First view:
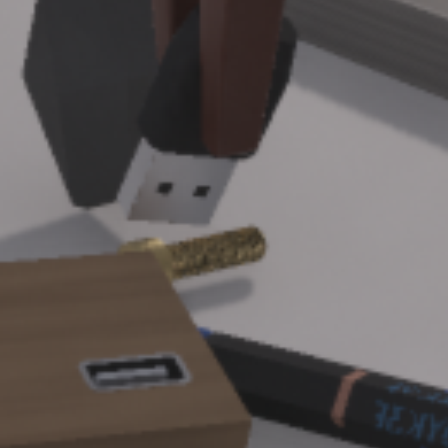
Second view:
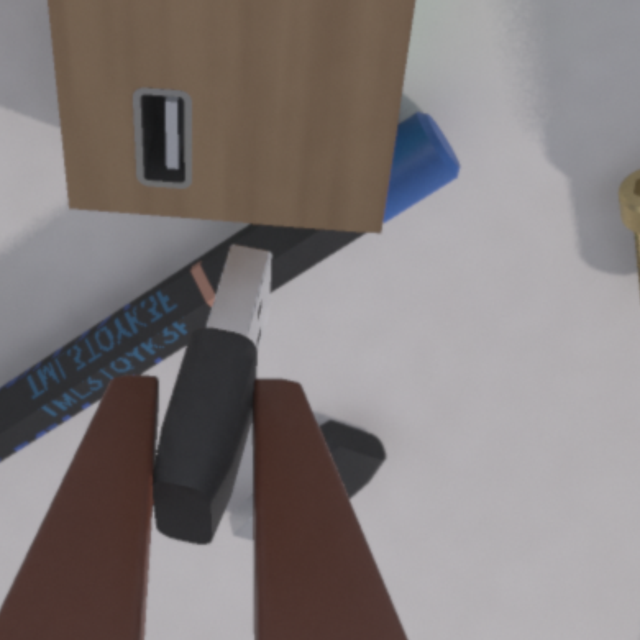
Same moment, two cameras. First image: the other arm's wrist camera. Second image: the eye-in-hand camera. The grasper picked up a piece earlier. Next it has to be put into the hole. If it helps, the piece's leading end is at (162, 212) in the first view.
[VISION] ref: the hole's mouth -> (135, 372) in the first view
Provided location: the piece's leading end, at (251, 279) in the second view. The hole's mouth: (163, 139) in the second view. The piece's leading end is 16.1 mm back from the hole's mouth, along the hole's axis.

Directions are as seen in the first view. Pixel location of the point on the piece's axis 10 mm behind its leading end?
(189, 151)

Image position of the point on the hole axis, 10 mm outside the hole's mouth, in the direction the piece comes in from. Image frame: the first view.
(145, 308)

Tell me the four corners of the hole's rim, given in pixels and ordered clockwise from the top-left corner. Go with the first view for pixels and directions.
(83, 365), (173, 356), (186, 379), (96, 388)

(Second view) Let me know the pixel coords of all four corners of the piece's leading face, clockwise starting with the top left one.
(231, 242), (271, 250), (269, 313), (231, 306)

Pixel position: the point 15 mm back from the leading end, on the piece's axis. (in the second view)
(218, 391)

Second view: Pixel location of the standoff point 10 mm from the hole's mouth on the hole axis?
(151, 196)

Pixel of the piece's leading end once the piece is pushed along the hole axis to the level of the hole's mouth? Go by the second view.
(263, 185)

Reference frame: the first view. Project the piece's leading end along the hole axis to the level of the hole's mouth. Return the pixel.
(145, 315)

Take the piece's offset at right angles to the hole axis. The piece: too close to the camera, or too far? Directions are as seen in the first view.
Too far

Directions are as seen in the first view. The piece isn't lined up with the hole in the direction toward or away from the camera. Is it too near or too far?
Too far

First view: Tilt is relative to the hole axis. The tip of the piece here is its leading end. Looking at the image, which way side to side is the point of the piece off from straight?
Left

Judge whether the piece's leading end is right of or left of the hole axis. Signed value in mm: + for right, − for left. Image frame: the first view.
0

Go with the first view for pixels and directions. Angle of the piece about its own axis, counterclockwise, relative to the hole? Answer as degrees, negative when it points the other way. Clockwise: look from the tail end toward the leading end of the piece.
0

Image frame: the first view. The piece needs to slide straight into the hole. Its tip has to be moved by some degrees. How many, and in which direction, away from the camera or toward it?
3 degrees, toward the camera.
